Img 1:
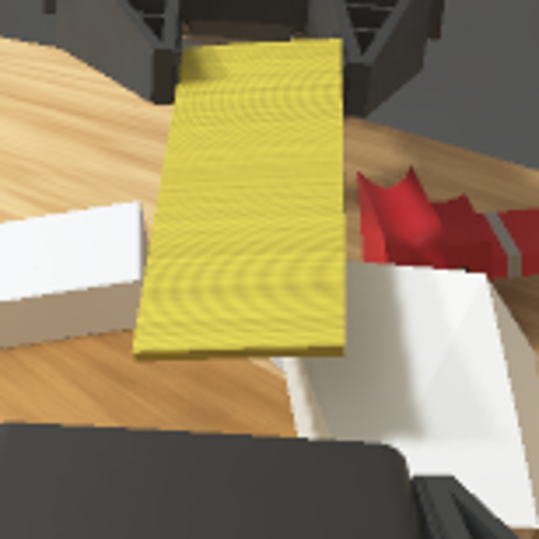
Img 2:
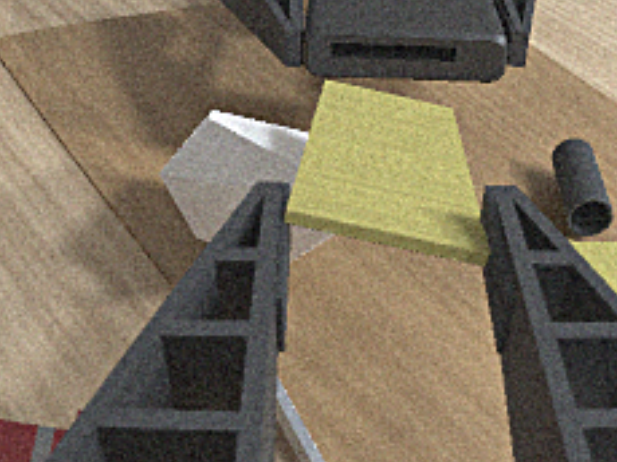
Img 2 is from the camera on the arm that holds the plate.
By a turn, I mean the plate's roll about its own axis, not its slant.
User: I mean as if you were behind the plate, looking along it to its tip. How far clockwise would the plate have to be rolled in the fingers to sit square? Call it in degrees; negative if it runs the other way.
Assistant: -11
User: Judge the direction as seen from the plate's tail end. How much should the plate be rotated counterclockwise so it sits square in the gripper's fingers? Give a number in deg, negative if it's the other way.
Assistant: 11
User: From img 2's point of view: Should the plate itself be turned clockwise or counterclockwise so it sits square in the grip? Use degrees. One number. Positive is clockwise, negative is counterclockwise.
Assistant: -11
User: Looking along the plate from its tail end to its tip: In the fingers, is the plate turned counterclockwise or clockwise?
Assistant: clockwise
